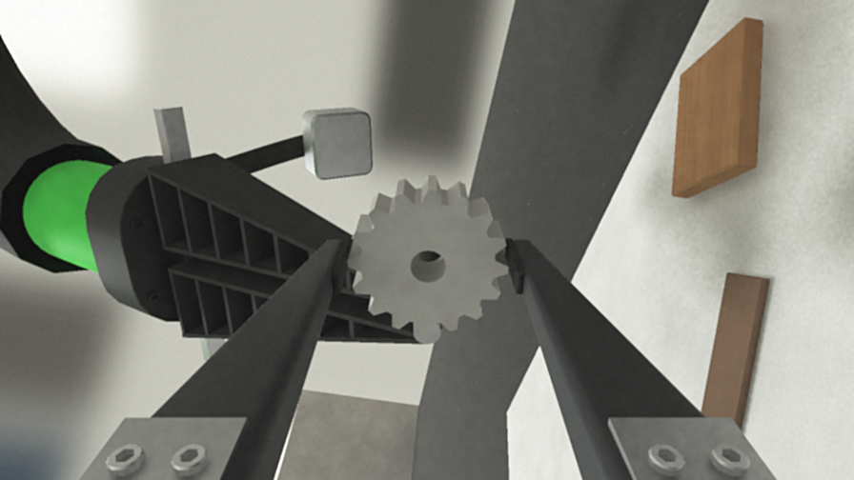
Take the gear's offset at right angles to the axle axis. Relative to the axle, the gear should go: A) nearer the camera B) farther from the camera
B
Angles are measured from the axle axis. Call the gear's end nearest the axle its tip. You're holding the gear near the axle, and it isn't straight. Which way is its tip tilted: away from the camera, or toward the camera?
toward
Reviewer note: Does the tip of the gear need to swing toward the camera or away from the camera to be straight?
The tip needs to swing 2° away from the camera.
